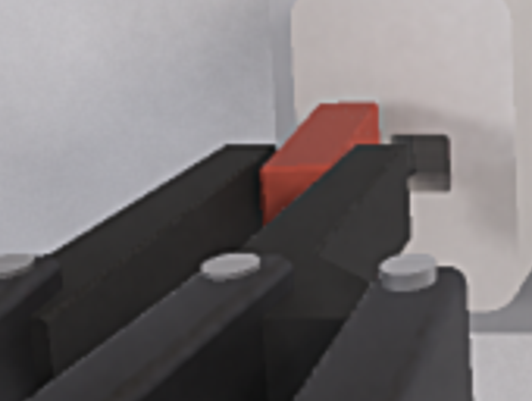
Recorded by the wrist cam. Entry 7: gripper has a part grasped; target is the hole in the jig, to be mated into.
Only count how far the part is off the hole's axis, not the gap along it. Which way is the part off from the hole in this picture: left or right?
left
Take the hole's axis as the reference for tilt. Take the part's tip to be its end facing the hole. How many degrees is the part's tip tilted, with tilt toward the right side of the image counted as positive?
-10°
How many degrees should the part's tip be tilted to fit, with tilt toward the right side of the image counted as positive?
10°
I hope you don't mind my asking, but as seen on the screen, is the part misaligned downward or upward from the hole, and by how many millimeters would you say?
Upward, 5.7 mm
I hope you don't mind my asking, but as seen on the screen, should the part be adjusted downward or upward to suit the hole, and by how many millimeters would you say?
Downward, 5.7 mm
